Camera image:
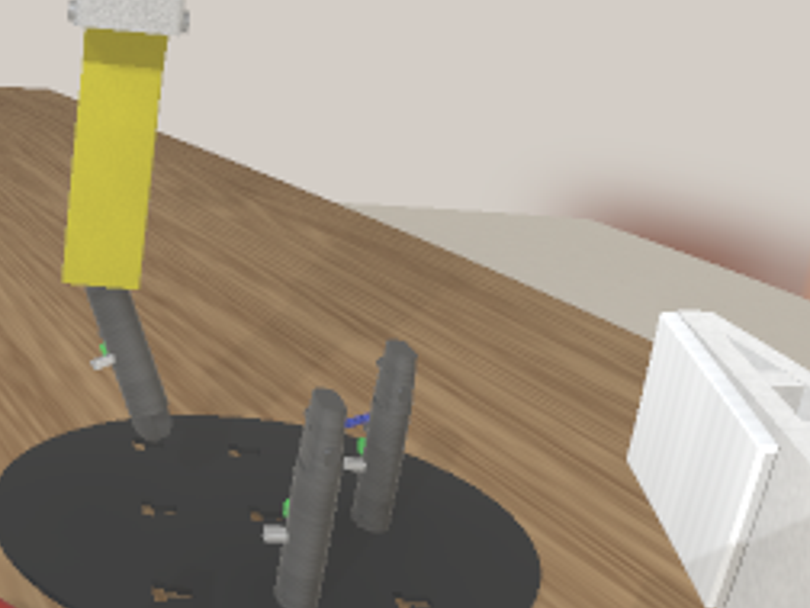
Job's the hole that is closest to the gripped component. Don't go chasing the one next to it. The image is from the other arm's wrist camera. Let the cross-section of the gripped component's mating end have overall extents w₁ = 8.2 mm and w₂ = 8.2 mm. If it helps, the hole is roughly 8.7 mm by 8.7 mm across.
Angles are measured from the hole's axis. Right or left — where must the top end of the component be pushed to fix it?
It must be pushed to the right.
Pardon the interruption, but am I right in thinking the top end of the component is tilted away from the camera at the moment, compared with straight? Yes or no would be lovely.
Yes
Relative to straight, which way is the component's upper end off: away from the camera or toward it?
Its upper end is off away from the camera.
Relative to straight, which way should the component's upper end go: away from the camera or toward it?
Its upper end should go toward the camera.
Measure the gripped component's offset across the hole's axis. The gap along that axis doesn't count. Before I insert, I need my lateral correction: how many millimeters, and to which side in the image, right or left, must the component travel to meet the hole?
2 mm, right
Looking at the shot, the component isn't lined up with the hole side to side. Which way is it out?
Left
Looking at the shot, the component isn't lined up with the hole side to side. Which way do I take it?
Right
